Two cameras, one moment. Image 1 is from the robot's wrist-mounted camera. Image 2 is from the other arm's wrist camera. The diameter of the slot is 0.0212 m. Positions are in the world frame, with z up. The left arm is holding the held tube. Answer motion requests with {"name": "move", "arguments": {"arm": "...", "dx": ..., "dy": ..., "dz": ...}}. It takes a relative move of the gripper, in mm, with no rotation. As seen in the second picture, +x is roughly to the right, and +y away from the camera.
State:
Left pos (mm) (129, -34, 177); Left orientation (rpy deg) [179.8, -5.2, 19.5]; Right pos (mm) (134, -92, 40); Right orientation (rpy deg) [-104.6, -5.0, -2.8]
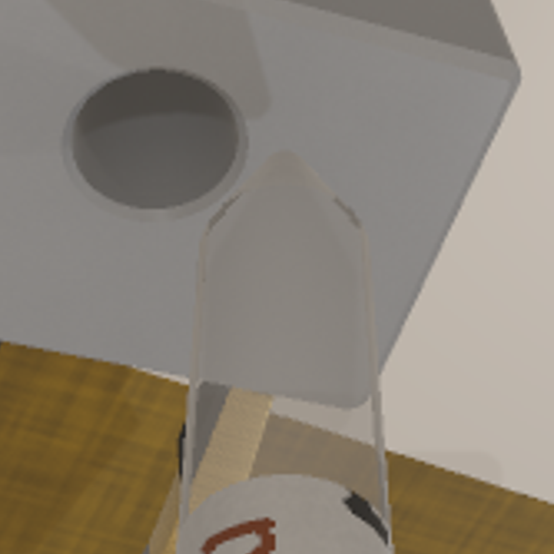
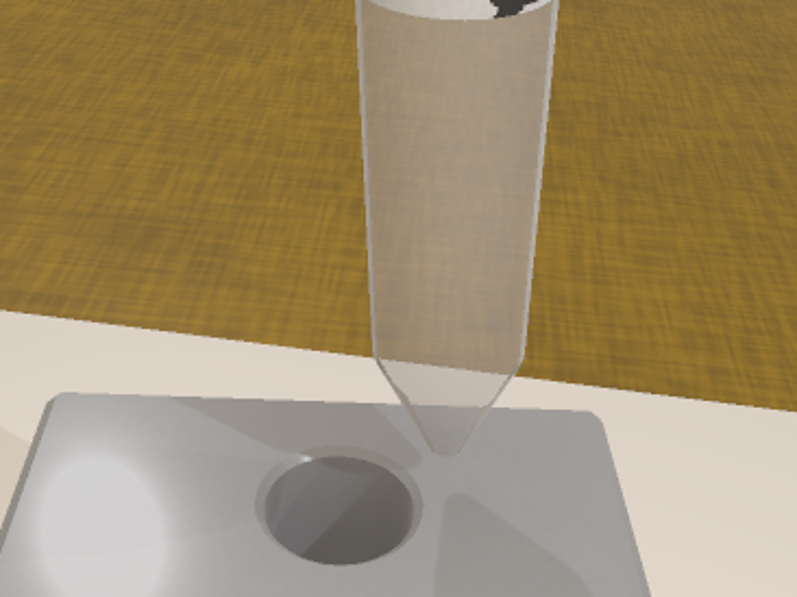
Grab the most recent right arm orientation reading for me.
[-104.6, -5.0, -2.8]

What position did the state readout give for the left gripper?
(129, -34, 177)

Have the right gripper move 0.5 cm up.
{"name": "move", "arguments": {"arm": "right", "dx": 0, "dy": 0, "dz": 5}}
